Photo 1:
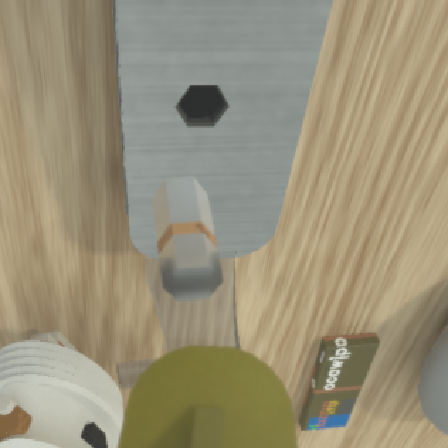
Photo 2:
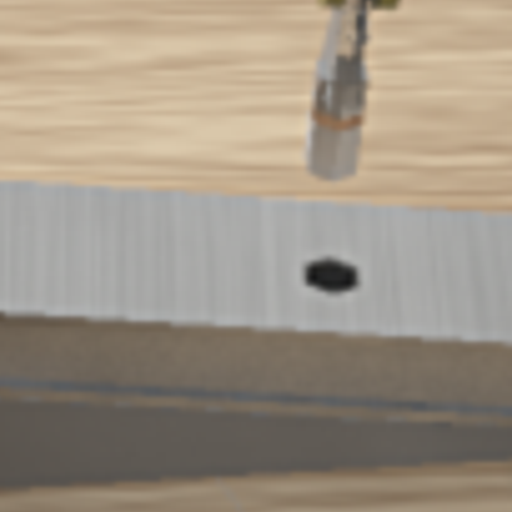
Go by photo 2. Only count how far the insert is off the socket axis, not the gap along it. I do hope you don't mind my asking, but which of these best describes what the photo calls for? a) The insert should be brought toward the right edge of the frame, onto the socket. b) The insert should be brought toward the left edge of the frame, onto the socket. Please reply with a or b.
a

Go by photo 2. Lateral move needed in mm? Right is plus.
2 mm

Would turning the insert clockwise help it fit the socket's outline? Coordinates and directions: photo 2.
Yes.

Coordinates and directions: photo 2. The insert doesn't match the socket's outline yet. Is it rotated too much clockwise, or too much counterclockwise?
It's rotated too much counterclockwise.

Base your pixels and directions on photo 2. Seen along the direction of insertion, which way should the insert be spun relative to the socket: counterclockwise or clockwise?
It should be spun clockwise.

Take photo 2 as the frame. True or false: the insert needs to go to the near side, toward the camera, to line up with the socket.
False
